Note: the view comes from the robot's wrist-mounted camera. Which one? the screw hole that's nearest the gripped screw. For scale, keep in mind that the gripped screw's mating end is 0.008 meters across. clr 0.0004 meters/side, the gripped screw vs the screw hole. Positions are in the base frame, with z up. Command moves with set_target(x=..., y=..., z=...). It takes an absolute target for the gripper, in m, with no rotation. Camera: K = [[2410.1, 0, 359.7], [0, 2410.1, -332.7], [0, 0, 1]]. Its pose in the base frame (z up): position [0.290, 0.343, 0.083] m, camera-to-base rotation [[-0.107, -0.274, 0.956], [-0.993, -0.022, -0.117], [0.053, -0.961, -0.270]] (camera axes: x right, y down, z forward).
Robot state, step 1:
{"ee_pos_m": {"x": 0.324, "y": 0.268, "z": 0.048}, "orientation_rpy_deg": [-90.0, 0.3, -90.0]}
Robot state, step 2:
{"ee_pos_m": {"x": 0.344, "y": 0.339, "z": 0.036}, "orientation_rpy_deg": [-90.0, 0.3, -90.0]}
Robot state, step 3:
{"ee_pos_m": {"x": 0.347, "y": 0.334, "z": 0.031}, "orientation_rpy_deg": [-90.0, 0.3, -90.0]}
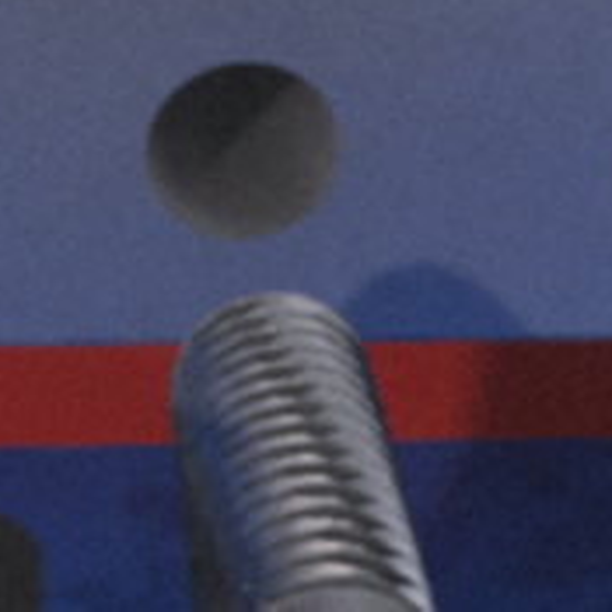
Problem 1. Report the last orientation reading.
[-90.0, 0.3, -90.0]

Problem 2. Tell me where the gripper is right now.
{"x": 0.347, "y": 0.334, "z": 0.031}

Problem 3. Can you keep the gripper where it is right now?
set_target(x=0.347, y=0.334, z=0.031)

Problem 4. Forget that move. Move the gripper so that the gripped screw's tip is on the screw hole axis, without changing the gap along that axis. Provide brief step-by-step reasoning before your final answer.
Now at {"x": 0.347, "y": 0.334, "z": 0.031}
Move by {"x": 0.000, "y": 0.000, "z": 0.001}
x: 0.347 + 0.000 = 0.347
y: 0.334 + 0.000 = 0.334
z: 0.031 + 0.001 = 0.032
Final answer: set_target(x=0.347, y=0.334, z=0.032)
